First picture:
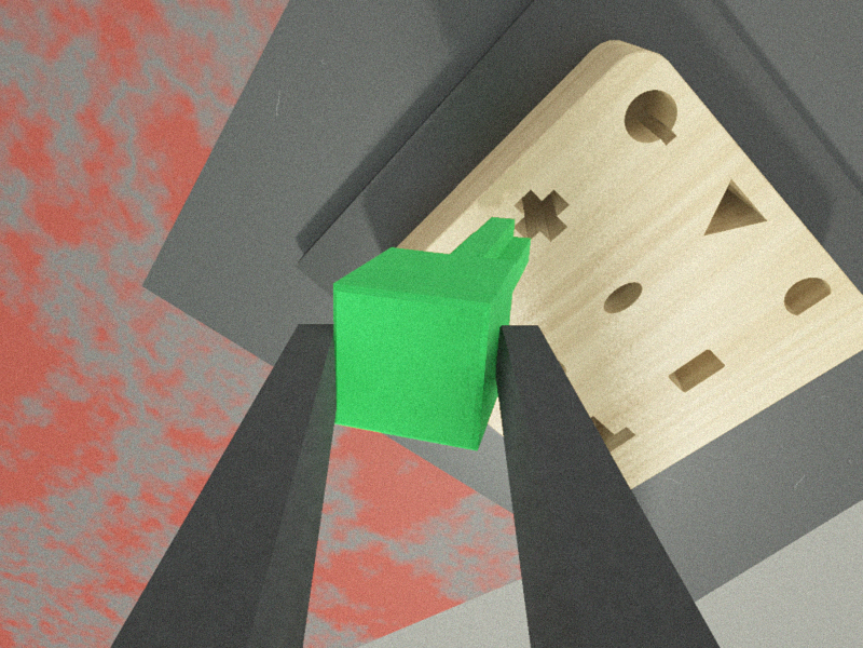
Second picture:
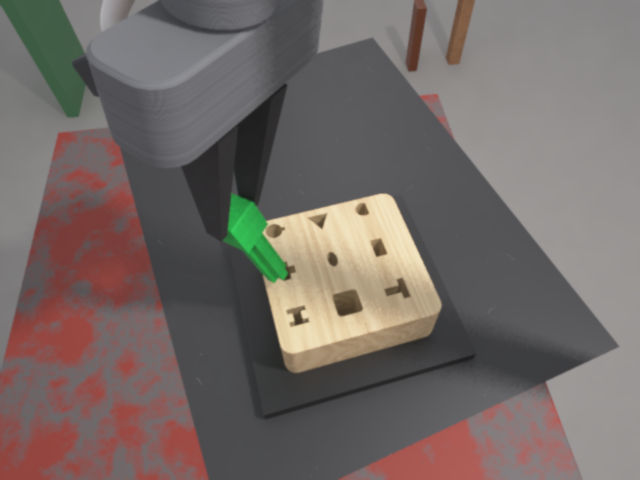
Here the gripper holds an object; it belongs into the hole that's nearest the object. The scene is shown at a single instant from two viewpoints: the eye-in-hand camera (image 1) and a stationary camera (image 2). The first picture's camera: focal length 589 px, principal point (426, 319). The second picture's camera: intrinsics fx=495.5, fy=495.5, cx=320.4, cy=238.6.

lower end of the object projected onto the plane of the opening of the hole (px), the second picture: (279, 284)
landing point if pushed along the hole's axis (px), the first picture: (500, 224)
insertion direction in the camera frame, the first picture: [0.09, -0.48, 0.87]
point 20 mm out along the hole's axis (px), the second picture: (283, 260)
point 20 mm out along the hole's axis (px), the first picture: (545, 235)
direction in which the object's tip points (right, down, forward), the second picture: [0.26, 0.47, 0.84]
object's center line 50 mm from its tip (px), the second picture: (257, 247)
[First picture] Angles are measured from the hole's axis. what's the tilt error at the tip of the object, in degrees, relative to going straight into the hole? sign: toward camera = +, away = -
-11°
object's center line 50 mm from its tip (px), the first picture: (471, 284)
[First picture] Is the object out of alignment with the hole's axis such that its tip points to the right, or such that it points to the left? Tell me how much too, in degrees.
right, 8 degrees
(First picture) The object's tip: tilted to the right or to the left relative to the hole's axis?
right
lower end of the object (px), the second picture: (277, 273)
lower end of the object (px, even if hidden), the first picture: (501, 246)
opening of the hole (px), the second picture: (285, 271)
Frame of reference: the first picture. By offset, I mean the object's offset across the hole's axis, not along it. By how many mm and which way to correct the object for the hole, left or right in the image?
15.1 mm right
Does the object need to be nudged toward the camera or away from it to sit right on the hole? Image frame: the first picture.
Toward it
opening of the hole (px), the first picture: (540, 216)
